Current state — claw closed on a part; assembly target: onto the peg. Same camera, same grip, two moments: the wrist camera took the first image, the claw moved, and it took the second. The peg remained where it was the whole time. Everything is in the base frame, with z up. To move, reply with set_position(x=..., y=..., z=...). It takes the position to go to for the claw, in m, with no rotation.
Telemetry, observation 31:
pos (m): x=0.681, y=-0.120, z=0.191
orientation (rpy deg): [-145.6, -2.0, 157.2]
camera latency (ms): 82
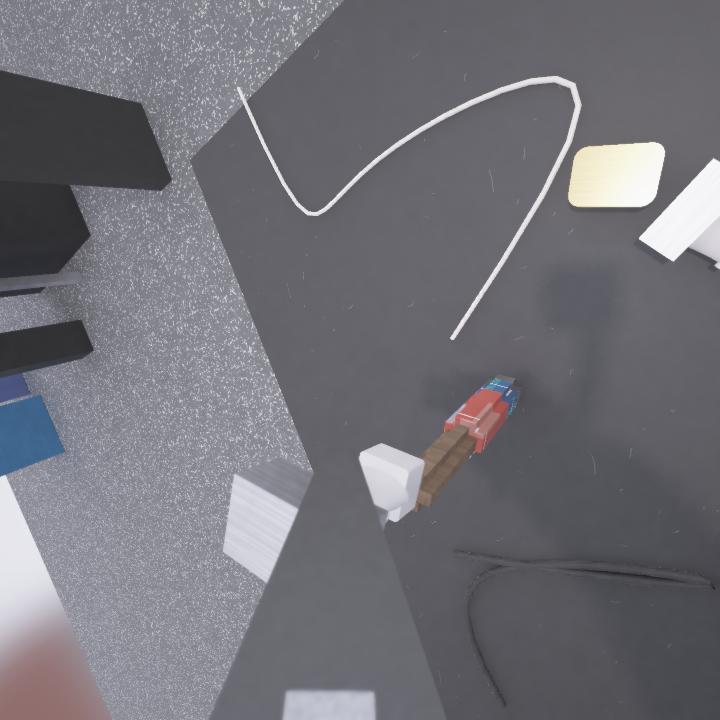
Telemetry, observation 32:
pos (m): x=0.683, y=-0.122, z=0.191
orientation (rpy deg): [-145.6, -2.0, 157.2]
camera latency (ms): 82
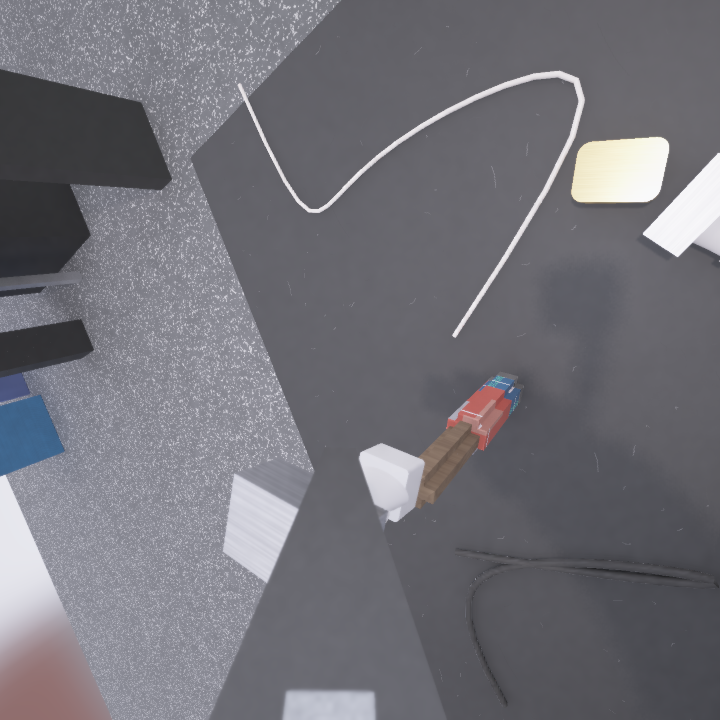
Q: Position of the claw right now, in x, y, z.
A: x=0.683, y=-0.122, z=0.191
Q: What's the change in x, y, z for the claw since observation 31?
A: x=0.002, y=-0.002, z=0.000
